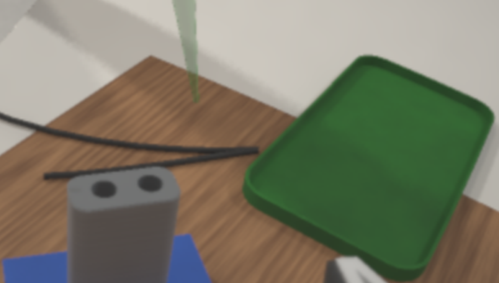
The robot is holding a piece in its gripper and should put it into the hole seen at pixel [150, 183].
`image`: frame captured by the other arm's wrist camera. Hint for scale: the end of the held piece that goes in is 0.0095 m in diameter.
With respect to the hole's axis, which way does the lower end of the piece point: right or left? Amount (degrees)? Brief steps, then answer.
Lower end at (196, 102)
30 mm back along its center line: (187, 32)
If it were straight, that would be at (204, 32)
The difference has a component of 16.8 px left
At about 2.8 px/mm, that's 16.8 / 2.8 = 6.0 mm
Its top leans asin(6.0 / 30) = 12° that way, so its lower end points right
Answer: 12° right
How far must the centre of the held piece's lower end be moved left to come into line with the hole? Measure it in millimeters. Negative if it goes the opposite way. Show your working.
Lower end at (196, 102), hole at (150, 183)
Gap along the axis ≈ 38.8 mm
Pushed straight in, it lands at (185, 179)
Its miss has a component of 34.4 px right
Scale that way ≈ 2.42 px/mm
Offset = 34.4 / 2.42 = 14.2 mm
Answer: 14.2
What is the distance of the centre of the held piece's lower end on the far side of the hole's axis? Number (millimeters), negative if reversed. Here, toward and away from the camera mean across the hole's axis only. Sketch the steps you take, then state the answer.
Lower end at (196, 102), hole at (150, 183)
Gap along the axis ≈ 38.8 mm
Pushed straight in, it lands at (185, 179)
Its miss has a component of 8.1 px to the far side
Scale that way ≈ 1.58 px/mm
Offset = 8.1 / 1.58 = 5.1 mm
Answer: 5.1
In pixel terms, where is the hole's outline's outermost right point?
(163, 184)
